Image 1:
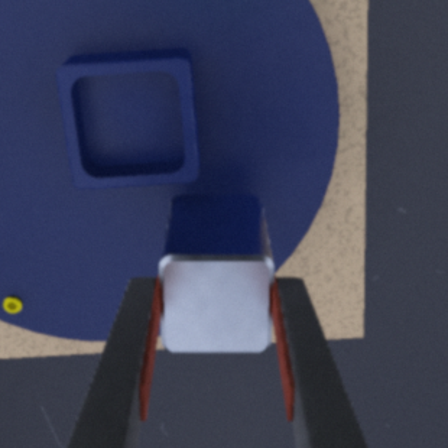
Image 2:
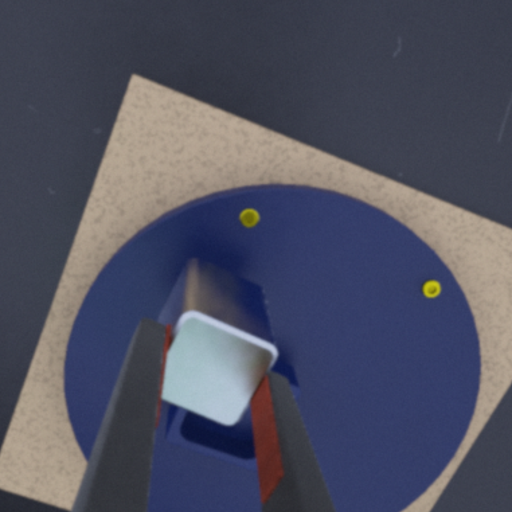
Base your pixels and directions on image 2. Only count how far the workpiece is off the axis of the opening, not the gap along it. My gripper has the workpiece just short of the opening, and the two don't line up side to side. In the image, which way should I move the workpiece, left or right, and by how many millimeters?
Right, 4 mm

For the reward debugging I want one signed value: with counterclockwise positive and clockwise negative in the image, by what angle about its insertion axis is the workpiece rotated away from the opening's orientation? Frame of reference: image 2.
-4°

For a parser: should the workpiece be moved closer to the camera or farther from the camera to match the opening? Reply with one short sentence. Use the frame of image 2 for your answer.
It should be moved farther from the camera.

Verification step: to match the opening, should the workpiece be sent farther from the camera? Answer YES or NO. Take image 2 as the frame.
YES
